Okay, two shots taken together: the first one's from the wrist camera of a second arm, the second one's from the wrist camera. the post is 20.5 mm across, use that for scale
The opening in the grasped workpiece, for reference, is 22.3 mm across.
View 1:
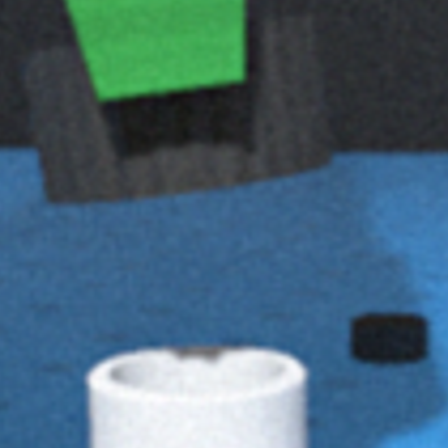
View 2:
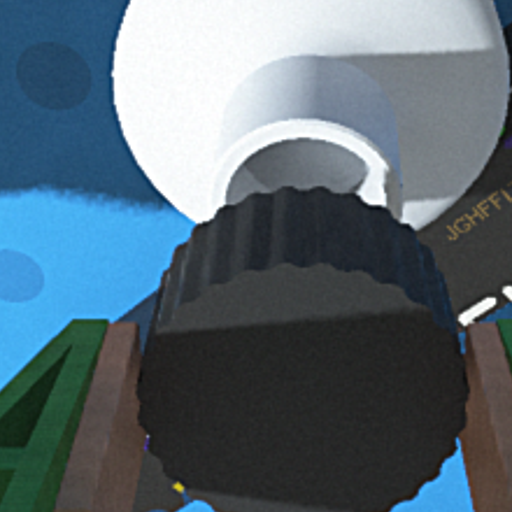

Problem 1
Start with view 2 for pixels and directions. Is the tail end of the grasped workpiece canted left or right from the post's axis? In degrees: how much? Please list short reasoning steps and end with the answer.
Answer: Leading end at (302, 317)
10 mm back along its center line: (302, 384)
If it were straight, that would be at (299, 395)
The difference has a component of 3.1 px right
At about 12.3 px/mm, that's 3.1 / 12.3 = 0.3 mm
Its tail end leans asin(0.3 / 10) = 2° that way, so its leading end points left
Answer: Right, 2°
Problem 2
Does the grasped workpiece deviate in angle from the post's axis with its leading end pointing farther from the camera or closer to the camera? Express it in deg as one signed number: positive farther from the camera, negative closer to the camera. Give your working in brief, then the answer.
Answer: Leading end at (302, 317)
10 mm back along its center line: (302, 384)
If it were straight, that would be at (299, 395)
The difference has a component of 10.6 px closer to the camera
At about 9.05 px/mm, that's 10.6 / 9.05 = 1.2 mm
Its tail end leans asin(1.2 / 10) = 7° that way, so its leading end points farther from the camera
Answer: +7
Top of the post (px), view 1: (197, 370)
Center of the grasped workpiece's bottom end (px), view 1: (190, 181)
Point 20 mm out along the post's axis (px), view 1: (189, 157)
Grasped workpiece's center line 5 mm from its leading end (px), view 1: (181, 126)
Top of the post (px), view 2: (305, 207)
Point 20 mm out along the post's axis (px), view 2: (298, 333)
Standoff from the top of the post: 17.8 mm
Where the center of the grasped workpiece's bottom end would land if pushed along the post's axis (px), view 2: (307, 207)
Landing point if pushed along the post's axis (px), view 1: (197, 369)
